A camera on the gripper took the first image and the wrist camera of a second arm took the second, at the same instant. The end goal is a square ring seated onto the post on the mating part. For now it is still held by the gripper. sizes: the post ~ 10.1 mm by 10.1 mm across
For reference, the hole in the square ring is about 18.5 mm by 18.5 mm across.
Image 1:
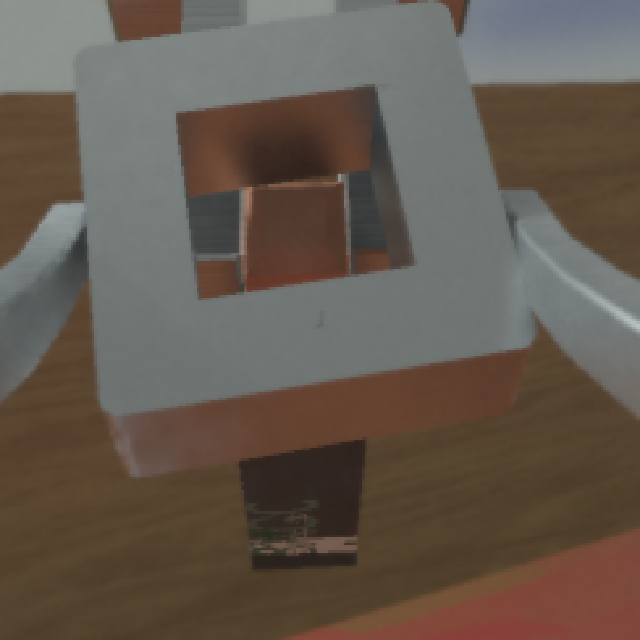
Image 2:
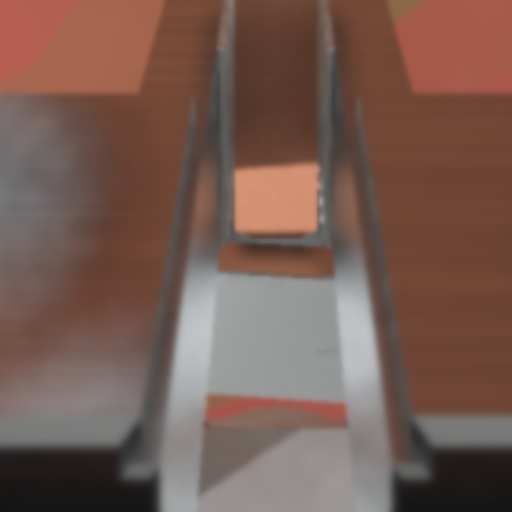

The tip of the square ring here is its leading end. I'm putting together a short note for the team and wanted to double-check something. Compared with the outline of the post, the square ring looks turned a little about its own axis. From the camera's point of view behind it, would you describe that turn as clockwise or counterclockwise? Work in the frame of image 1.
Counterclockwise
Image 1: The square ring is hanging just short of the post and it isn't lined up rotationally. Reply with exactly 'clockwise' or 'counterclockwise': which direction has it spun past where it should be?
counterclockwise
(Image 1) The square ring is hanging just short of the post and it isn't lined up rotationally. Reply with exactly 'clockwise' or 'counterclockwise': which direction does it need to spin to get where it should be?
clockwise
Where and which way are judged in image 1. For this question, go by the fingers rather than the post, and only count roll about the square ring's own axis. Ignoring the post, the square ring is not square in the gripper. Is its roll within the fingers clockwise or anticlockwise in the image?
Anticlockwise
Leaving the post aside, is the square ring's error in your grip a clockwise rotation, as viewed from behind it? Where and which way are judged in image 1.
No
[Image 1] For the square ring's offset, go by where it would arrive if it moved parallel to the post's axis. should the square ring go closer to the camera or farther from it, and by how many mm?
farther from the camera, 5.3 mm
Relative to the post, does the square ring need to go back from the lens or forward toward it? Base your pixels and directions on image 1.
Back from the lens, 5.3 mm.
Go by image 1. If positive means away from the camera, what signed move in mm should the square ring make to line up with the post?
+5.3 mm
